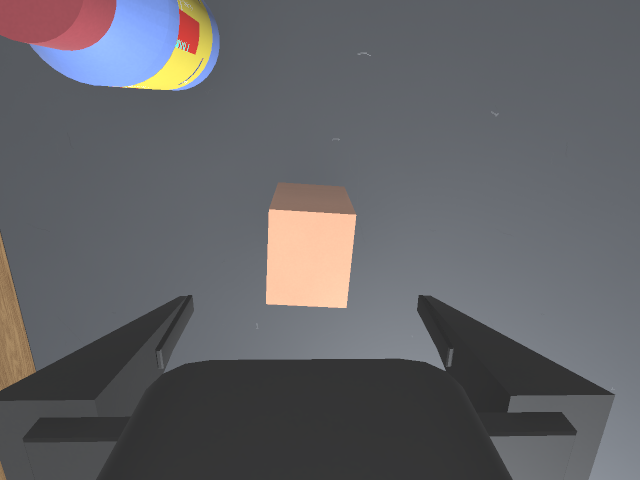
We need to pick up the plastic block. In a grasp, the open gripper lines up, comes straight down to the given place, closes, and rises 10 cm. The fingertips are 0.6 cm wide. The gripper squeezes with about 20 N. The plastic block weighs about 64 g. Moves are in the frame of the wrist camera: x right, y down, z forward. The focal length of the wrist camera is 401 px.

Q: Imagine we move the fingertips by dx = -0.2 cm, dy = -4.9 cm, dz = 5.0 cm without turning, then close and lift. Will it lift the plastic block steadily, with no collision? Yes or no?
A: Yes

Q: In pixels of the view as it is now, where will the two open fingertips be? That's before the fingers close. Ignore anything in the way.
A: (221, 182) and (386, 183)

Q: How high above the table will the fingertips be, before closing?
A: 1.3 cm
